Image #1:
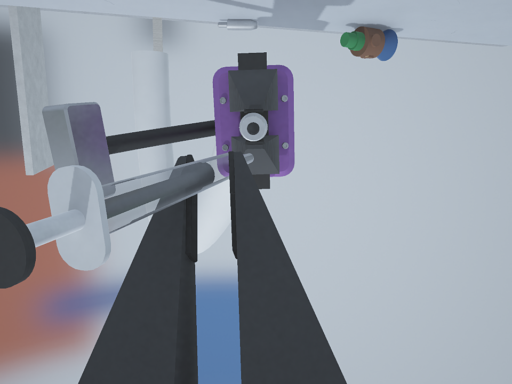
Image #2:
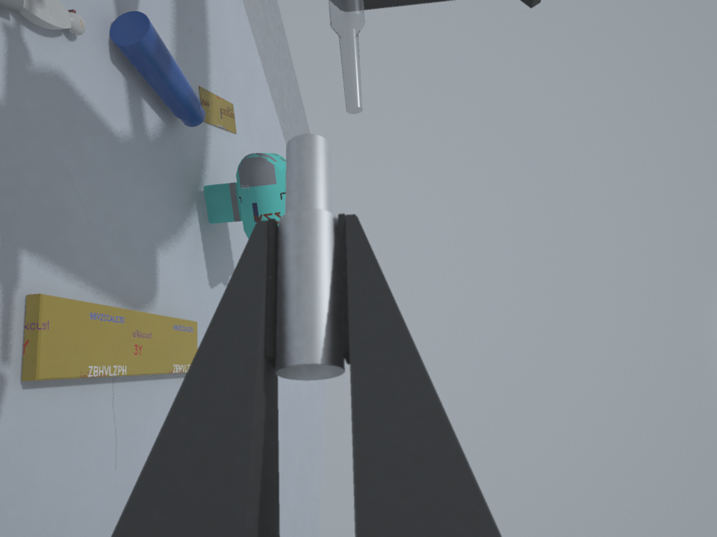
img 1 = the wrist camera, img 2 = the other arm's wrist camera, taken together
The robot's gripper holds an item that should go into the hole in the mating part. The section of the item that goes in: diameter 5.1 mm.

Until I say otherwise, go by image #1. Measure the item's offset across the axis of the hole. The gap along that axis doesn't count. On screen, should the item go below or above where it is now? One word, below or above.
above
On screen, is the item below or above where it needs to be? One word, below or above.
below
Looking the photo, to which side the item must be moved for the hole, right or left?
Right
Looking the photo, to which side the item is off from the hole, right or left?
Left
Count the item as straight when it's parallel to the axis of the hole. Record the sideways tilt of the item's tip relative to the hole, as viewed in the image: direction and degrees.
Right, 16°
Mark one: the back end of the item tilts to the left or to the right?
left
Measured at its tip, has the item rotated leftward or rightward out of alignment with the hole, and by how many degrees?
Rightward, 16°
